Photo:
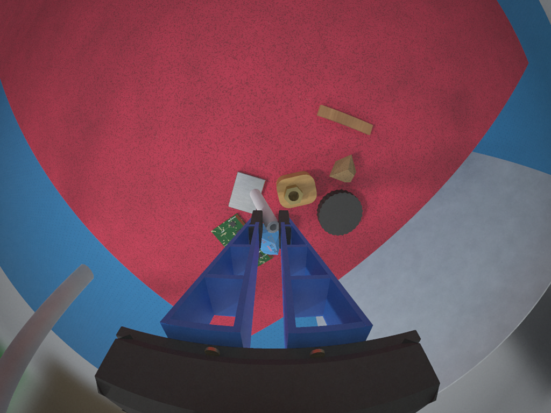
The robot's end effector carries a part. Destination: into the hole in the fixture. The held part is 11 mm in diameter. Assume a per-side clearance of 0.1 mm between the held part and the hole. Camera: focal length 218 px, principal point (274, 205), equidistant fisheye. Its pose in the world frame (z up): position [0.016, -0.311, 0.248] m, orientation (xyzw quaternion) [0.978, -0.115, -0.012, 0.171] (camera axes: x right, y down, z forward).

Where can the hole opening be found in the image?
(293, 196)
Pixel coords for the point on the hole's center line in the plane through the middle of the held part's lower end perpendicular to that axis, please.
(294, 197)
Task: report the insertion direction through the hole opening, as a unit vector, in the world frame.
[0.00, 0.00, -1.00]
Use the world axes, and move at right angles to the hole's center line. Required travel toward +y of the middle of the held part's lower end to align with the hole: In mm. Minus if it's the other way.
-13.5
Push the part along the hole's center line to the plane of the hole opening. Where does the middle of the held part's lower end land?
(255, 192)
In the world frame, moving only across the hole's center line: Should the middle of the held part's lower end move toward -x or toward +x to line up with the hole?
+x
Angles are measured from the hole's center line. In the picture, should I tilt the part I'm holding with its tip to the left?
No
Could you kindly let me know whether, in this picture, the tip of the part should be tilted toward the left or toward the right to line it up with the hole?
The tip should be tilted toward the right.
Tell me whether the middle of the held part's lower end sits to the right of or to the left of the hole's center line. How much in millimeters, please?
39.5 mm left
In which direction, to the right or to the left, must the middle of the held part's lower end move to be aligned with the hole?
right
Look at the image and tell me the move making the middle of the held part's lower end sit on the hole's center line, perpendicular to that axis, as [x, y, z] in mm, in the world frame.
[37.7, -13.5, 0.0]
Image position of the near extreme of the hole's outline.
(293, 191)
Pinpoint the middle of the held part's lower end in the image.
(255, 193)
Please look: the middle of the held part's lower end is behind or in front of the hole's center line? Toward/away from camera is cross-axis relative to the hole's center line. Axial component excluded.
in front
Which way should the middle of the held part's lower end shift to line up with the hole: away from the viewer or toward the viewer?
away
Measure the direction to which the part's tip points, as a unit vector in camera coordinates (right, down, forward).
[-0.30, -0.46, 0.83]
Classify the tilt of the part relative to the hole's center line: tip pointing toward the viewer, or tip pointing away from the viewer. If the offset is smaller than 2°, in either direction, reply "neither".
toward
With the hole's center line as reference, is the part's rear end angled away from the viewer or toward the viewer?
away
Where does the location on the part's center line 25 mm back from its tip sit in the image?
(261, 205)
